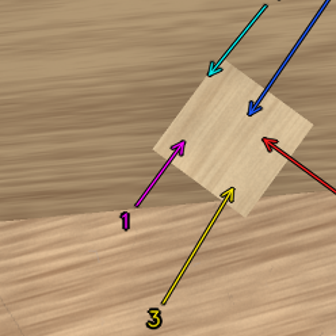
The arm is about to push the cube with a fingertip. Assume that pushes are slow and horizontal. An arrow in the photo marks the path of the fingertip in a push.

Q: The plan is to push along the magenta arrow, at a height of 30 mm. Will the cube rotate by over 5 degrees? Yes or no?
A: Yes
